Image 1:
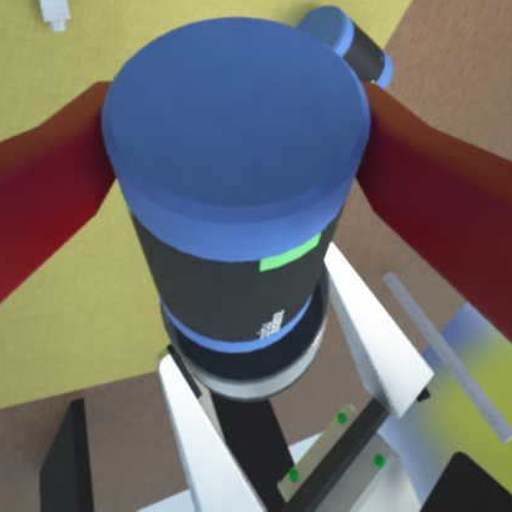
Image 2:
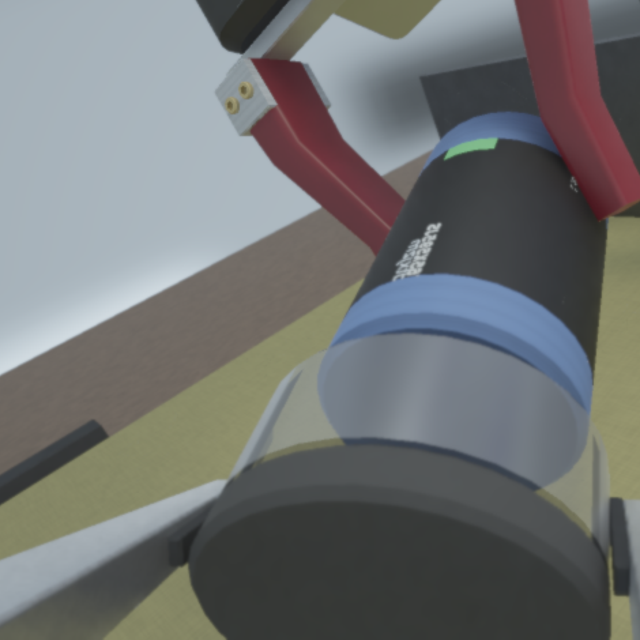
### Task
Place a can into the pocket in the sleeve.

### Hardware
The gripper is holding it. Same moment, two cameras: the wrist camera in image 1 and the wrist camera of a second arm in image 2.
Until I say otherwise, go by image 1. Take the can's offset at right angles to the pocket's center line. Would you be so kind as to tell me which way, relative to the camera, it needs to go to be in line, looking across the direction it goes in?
Toward the camera

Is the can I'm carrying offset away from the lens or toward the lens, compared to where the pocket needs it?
It's offset away from the lens.

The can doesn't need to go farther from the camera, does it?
No, it doesn't.

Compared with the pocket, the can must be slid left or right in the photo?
Right

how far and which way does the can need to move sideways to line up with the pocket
1.5 mm right

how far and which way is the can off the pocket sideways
1.5 mm left

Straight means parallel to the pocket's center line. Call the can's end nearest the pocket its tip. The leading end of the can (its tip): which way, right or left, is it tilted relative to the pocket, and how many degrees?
Left, 4.5°

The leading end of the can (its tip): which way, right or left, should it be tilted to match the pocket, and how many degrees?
Right, 4.5°
